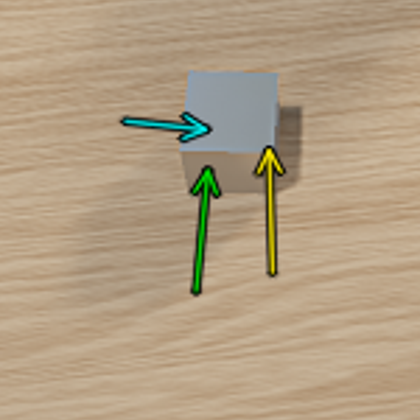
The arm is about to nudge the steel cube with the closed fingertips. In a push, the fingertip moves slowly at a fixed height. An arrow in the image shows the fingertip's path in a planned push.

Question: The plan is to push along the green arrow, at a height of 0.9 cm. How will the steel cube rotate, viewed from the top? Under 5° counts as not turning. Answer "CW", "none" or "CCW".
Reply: CW
